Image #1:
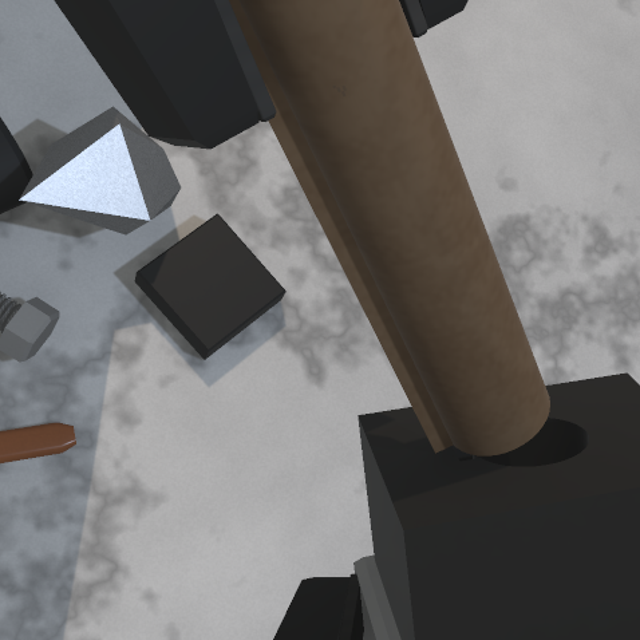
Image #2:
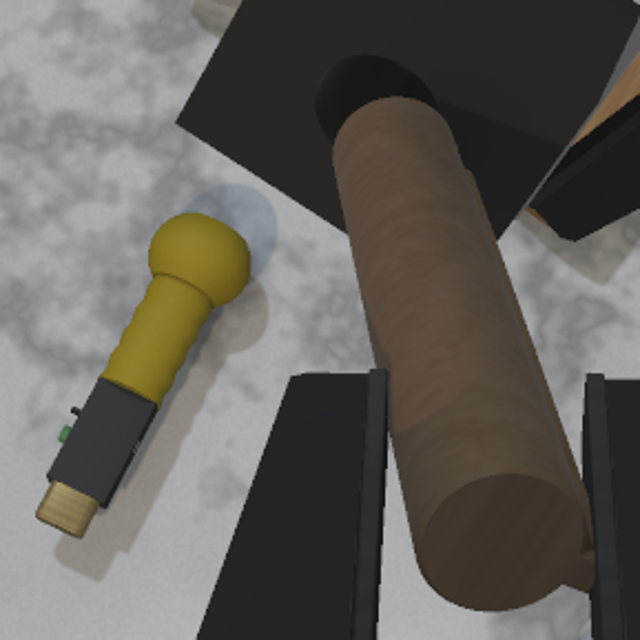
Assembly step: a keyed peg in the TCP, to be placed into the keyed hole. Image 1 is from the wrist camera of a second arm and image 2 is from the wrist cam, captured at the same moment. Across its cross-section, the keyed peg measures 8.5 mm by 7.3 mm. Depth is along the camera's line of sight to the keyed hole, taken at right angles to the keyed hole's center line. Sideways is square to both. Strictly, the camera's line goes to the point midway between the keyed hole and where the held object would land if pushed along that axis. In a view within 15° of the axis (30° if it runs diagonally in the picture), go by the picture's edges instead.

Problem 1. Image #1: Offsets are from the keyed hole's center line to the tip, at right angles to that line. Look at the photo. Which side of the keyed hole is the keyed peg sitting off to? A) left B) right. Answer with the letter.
A
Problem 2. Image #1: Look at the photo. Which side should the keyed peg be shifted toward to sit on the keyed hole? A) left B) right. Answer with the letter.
B
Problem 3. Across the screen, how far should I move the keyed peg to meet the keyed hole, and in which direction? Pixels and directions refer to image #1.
2.0 mm to the right
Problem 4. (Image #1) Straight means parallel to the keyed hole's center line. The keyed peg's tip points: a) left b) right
b
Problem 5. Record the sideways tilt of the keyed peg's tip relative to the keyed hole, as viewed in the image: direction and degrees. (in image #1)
Right, 13.3°
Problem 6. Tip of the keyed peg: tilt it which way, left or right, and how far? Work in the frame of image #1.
13.3° to the left
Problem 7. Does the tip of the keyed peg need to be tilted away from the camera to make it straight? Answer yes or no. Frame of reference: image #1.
no
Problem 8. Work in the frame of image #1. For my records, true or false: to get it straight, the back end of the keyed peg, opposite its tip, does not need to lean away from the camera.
False
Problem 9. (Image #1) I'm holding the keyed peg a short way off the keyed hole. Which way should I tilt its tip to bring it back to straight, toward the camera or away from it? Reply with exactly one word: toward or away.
toward
